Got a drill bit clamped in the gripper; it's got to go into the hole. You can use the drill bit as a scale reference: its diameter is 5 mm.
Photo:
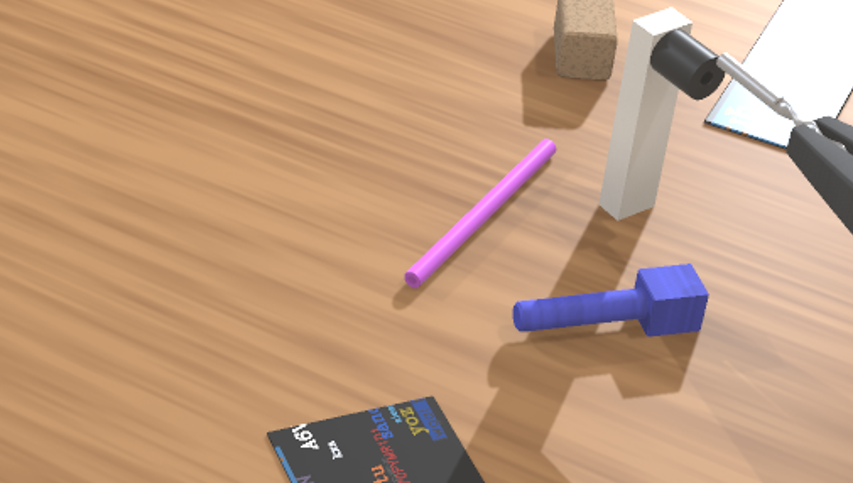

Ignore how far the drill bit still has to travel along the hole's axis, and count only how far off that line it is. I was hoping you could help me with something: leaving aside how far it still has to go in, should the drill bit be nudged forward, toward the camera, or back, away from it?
back
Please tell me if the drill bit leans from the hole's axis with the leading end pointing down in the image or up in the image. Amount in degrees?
Up, 2°
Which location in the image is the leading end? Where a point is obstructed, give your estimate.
[721, 59]
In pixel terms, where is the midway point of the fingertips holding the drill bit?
[804, 132]
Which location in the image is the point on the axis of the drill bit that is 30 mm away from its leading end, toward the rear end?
[784, 109]
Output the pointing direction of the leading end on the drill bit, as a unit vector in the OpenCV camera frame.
[-0.47, -0.57, 0.67]
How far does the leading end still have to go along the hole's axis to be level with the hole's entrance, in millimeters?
1.7 mm
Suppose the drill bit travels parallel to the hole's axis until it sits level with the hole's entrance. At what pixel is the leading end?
[718, 56]
